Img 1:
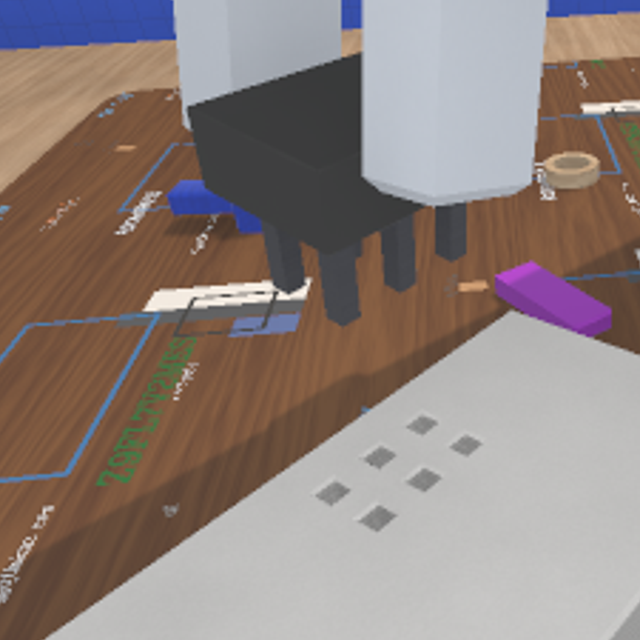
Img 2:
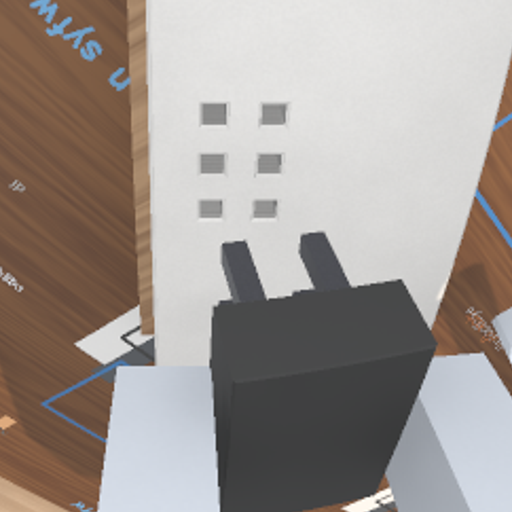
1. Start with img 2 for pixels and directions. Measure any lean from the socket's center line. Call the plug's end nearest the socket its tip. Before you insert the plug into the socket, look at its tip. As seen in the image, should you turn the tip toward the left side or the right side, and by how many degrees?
The right side, 9.0 degrees
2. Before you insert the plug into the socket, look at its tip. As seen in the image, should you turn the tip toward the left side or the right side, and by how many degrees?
The right side, 9.0 degrees
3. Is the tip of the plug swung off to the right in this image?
No.
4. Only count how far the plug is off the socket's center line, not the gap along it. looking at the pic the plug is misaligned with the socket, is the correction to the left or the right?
to the left
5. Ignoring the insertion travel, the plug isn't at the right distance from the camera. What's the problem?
It's too close to the camera.
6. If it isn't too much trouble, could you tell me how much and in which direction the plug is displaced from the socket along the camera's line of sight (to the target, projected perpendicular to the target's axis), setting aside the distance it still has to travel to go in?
2 mm toward the camera
